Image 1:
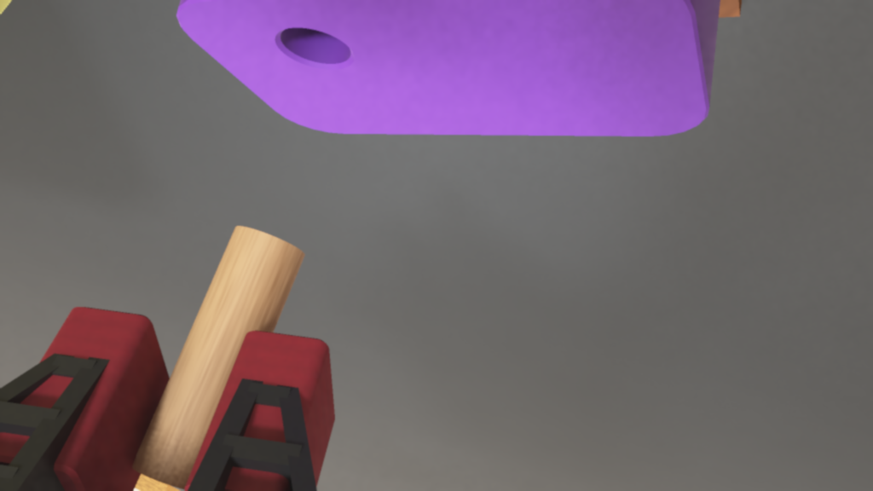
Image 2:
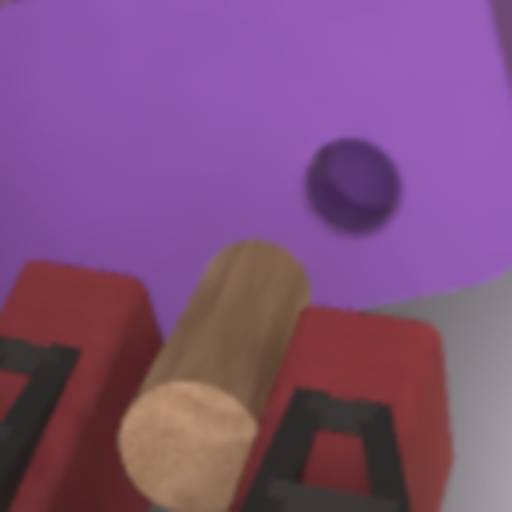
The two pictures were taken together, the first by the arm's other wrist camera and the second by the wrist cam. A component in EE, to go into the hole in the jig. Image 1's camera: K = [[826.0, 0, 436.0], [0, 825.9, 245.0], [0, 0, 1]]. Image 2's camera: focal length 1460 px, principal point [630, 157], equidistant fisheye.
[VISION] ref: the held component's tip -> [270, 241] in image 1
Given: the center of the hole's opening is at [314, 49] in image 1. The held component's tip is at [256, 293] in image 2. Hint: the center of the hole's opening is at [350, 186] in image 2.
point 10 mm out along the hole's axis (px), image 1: [299, 111]
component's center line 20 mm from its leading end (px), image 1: [210, 383]
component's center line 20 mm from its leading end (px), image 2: [220, 379]
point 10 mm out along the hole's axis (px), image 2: [325, 213]
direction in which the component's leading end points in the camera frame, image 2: [-0.11, -0.23, 0.97]
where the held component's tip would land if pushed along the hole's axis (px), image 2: [341, 200]
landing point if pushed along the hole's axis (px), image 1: [318, 44]
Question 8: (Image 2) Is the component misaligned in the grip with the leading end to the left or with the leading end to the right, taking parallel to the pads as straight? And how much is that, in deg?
12° left
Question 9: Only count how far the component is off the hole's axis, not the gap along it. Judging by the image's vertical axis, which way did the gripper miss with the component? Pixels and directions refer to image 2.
Down
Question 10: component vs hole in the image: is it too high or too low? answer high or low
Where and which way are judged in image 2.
low
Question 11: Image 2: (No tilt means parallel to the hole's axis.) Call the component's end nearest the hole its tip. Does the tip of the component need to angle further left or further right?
Further right
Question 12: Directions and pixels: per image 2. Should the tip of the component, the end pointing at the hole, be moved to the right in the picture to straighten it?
Yes
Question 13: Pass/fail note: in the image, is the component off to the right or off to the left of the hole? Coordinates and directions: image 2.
Off to the left
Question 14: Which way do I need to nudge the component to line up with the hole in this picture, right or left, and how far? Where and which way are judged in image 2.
Right, 1.1 mm
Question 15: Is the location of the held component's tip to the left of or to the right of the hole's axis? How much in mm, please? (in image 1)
0.4 mm right
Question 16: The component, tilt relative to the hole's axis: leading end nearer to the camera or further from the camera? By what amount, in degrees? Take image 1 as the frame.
4° nearer
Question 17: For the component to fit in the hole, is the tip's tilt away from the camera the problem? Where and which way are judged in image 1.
No
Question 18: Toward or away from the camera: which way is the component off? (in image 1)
Toward the camera
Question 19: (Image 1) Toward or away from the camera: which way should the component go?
Away from the camera
